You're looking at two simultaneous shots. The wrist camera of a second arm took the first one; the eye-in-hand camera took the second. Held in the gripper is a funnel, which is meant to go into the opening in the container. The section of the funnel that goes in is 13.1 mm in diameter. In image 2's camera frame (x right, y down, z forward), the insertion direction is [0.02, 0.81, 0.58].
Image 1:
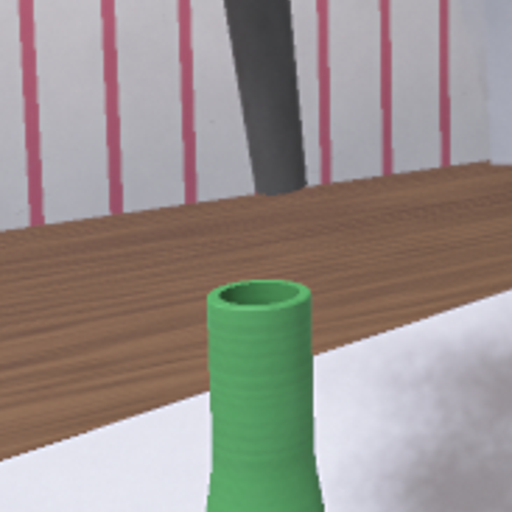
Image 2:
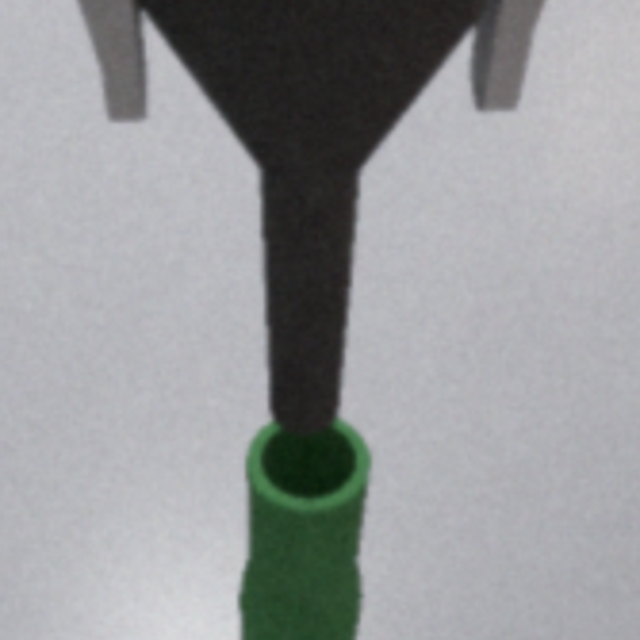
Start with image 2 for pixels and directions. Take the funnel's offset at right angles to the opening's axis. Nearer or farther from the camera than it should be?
nearer
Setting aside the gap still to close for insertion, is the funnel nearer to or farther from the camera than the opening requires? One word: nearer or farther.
nearer
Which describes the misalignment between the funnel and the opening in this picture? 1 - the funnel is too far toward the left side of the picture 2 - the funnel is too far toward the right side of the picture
1
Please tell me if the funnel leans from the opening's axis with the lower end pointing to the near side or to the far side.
near side
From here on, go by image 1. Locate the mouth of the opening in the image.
(259, 293)
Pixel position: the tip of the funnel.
(281, 186)
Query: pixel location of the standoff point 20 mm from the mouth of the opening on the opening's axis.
(256, 196)
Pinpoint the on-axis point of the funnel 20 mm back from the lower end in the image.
(268, 90)
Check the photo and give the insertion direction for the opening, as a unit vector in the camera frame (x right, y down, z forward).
[0.00, 0.99, 0.14]
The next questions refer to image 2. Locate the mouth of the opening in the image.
(308, 459)
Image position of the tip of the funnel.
(304, 409)
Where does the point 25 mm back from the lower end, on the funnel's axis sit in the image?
(307, 279)
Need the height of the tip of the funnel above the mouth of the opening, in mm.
21.3
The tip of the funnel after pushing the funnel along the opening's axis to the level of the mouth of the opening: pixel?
(300, 486)
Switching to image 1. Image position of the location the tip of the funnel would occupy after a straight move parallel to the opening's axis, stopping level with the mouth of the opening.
(283, 288)
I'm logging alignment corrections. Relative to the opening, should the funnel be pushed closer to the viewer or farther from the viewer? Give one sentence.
It should be pushed closer to the viewer.
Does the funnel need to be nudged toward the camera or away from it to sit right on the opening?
Toward it
